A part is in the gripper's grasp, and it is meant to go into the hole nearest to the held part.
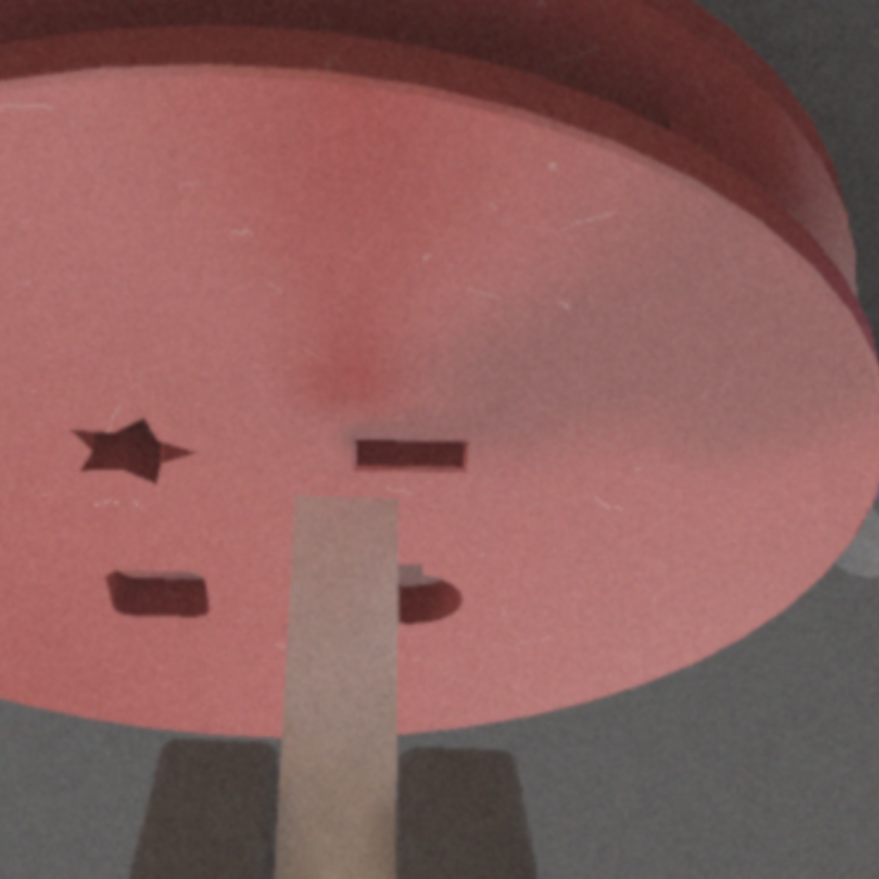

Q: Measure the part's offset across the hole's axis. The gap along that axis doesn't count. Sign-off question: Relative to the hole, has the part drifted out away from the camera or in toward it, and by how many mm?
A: In toward the camera, 1 mm
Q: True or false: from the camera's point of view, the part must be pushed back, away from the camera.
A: True
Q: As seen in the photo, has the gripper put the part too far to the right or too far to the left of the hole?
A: It has put it too far to the left.
